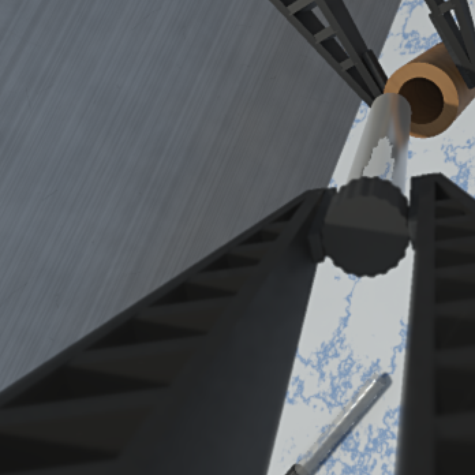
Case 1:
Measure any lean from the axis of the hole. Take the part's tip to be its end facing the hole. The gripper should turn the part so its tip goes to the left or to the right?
So the tip goes to the right.
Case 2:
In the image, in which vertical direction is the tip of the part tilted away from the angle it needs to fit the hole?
Down
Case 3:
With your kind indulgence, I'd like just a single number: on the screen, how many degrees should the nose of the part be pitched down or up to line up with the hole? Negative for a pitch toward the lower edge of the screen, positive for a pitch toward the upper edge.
+2°
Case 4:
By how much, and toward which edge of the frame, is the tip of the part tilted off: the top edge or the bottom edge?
2° toward the bottom edge
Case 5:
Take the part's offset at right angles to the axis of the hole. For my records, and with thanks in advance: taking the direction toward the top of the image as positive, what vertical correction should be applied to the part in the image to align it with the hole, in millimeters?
+2.6 mm
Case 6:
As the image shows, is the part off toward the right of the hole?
No
